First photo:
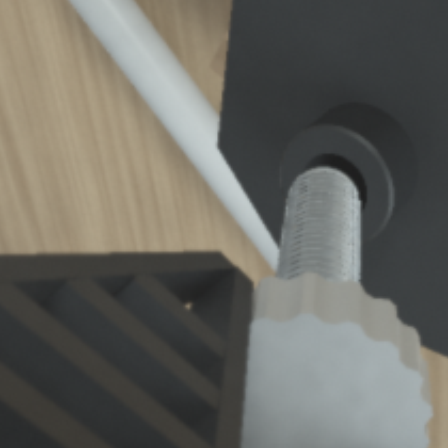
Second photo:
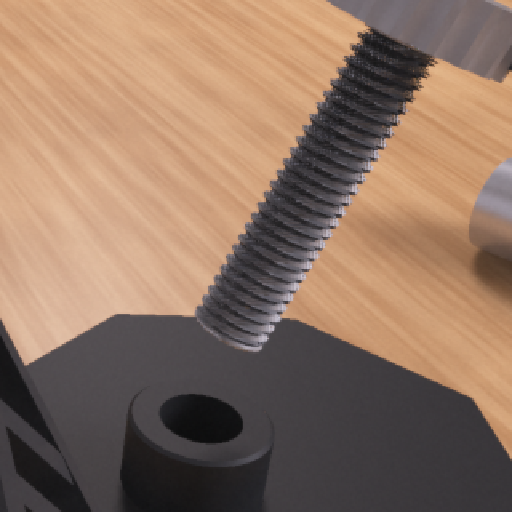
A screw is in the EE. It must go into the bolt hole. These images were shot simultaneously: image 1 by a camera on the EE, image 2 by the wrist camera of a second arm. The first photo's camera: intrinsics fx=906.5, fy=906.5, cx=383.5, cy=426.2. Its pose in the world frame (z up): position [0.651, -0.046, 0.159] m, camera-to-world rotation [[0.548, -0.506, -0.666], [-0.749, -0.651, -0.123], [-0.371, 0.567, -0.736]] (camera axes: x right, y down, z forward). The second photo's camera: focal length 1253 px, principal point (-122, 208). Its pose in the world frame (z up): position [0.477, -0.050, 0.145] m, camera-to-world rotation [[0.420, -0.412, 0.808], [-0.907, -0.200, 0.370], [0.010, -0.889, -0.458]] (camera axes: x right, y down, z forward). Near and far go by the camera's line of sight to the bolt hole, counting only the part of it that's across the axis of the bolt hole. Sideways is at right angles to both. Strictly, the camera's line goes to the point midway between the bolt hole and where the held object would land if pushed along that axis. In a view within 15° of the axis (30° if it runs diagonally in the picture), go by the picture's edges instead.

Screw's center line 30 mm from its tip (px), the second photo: (380, 76)
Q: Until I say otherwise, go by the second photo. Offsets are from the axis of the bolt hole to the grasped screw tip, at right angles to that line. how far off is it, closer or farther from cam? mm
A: farther, 3.6 mm
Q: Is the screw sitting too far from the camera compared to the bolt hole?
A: Yes
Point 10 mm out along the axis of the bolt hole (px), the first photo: (297, 222)
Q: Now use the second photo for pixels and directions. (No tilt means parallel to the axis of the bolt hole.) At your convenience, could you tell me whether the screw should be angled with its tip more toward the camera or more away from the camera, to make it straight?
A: Away
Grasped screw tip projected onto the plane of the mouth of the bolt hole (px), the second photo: (215, 400)
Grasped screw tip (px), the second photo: (227, 331)
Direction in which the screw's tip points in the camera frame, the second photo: [-0.39, 0.85, 0.36]
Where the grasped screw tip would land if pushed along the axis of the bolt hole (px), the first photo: (355, 171)
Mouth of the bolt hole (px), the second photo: (201, 418)
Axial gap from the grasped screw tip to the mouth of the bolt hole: 8.9 mm
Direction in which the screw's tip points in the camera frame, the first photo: [-0.02, -0.61, 0.79]
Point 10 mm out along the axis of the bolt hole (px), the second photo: (213, 338)
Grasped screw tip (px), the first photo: (323, 200)
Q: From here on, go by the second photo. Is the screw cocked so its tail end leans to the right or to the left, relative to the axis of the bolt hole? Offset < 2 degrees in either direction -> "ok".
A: Right
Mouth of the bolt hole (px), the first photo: (334, 188)
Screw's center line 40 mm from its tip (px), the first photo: (305, 420)
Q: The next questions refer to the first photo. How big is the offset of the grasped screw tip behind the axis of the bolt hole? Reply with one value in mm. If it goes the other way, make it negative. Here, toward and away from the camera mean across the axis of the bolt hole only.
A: -3.8
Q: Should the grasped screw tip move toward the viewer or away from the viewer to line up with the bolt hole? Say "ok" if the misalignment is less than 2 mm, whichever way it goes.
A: Away
